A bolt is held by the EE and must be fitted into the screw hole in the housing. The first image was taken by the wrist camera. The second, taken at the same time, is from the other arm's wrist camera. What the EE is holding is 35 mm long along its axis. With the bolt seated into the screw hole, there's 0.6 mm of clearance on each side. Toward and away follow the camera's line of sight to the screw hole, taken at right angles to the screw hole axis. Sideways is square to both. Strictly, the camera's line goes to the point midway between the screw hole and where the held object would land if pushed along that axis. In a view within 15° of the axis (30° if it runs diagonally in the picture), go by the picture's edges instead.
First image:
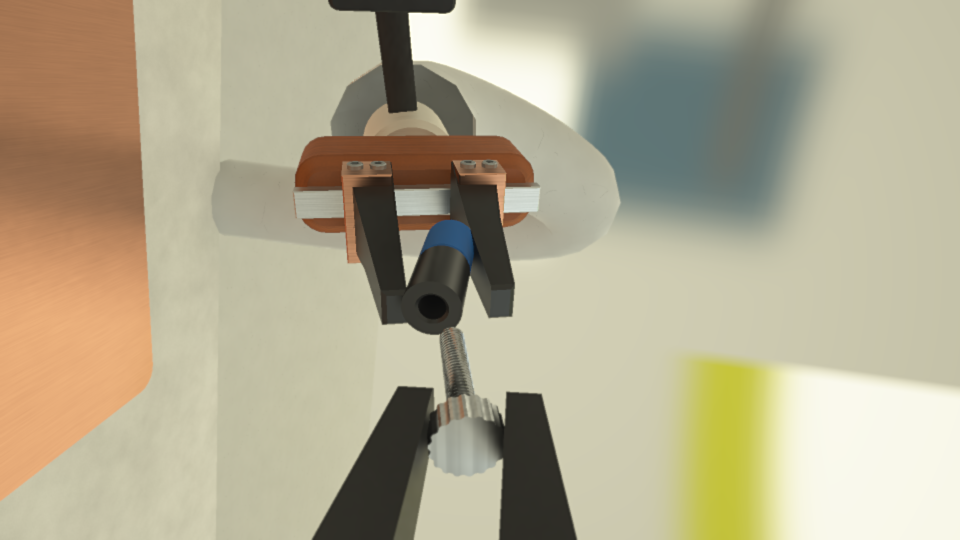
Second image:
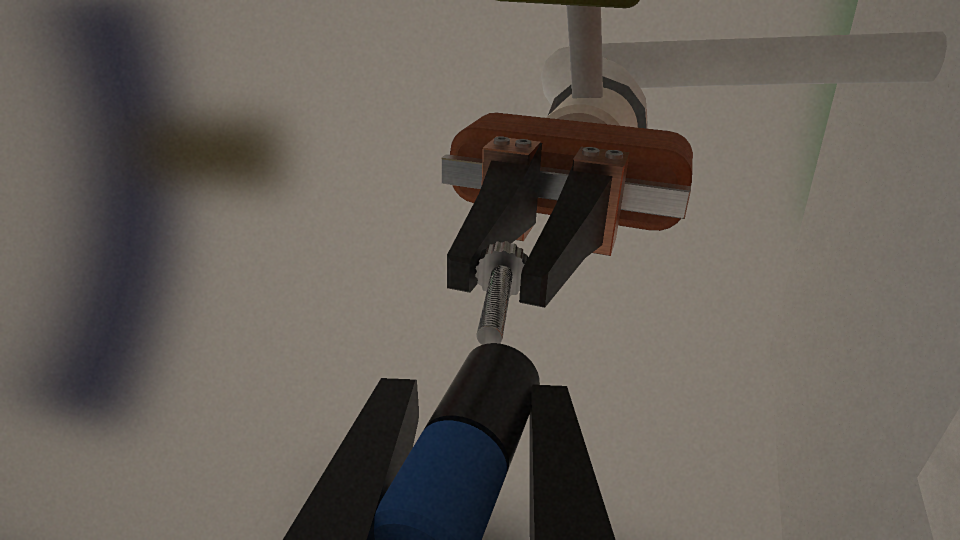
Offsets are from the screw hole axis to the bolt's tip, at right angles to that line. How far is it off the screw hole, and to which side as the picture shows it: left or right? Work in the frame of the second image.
6.1 mm to the left
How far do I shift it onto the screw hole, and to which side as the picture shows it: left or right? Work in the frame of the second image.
6.1 mm to the right
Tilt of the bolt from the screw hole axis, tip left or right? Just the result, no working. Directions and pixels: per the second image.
right
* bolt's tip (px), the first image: (451, 337)
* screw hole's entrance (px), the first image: (431, 308)
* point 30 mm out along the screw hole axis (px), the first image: (410, 383)
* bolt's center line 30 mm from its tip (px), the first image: (464, 426)
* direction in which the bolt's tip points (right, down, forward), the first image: [-0.13, -0.45, 0.88]
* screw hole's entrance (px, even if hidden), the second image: (501, 376)
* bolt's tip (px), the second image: (489, 337)
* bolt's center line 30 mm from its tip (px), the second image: (501, 273)
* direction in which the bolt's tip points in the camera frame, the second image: [-0.13, 0.46, -0.88]
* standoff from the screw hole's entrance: 12.2 mm
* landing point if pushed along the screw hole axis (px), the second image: (470, 369)
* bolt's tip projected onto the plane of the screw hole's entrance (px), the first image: (457, 310)
